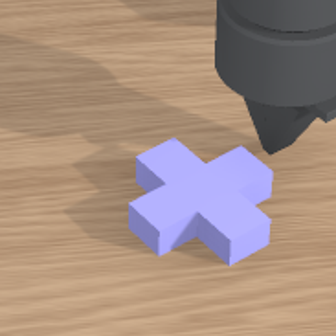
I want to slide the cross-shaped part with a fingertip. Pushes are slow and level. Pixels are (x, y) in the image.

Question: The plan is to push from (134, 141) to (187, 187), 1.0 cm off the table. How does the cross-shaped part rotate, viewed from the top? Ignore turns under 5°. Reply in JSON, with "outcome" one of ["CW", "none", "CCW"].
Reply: {"outcome": "none"}
